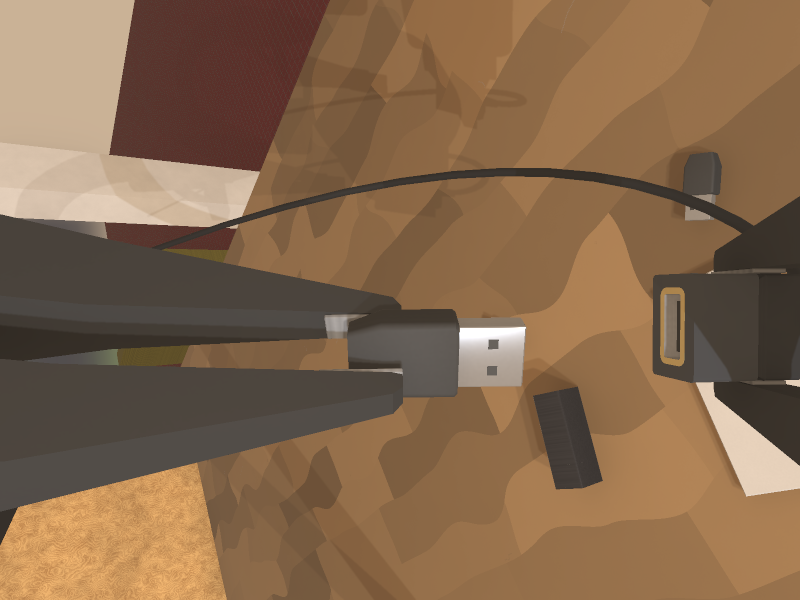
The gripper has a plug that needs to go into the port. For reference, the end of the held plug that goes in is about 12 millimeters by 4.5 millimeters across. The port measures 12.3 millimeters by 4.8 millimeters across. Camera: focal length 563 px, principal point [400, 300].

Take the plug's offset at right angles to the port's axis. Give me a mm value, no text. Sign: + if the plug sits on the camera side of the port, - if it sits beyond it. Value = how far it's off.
-0.9
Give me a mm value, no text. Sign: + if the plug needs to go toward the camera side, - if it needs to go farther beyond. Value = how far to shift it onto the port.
0.9
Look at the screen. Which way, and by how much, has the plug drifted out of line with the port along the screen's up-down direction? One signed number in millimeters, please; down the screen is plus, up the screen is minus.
+4.4 mm
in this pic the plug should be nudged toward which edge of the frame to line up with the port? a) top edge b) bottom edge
a
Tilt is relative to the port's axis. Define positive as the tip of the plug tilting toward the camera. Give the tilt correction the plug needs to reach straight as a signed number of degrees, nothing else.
-9
